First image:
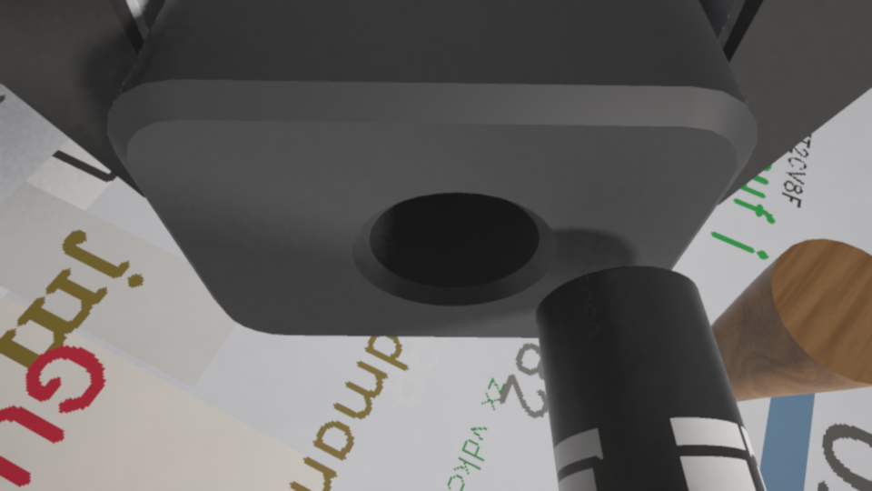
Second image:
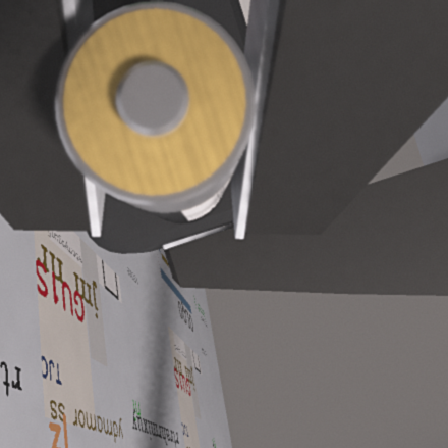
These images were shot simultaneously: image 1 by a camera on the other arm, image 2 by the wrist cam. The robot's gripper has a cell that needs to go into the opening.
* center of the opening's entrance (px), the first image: (454, 258)
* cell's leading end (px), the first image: (613, 303)
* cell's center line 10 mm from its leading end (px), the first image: (649, 459)
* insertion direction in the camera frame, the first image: [0.01, -0.82, 0.57]
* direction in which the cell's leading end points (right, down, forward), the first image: [-0.02, -0.82, 0.57]
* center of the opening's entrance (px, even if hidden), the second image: (159, 105)
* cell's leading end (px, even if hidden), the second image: (182, 181)
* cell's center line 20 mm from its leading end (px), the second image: (174, 161)
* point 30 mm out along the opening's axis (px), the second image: (128, 15)
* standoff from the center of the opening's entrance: 3.4 mm
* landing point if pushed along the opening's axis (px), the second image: (183, 184)
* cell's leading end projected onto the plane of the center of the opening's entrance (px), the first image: (604, 260)

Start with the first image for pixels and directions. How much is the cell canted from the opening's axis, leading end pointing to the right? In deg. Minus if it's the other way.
-1

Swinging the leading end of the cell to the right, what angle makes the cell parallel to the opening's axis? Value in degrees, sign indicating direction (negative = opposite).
1

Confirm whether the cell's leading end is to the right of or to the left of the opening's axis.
right

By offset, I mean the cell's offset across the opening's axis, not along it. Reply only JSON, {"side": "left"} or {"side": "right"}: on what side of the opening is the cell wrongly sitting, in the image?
{"side": "right"}

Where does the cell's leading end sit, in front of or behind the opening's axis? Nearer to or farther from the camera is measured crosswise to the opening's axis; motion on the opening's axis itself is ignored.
behind

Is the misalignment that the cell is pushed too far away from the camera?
Yes

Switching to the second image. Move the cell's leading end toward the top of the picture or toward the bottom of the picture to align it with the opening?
up

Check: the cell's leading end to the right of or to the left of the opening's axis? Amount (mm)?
3.1 mm right

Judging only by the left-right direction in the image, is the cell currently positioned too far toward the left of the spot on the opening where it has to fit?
No
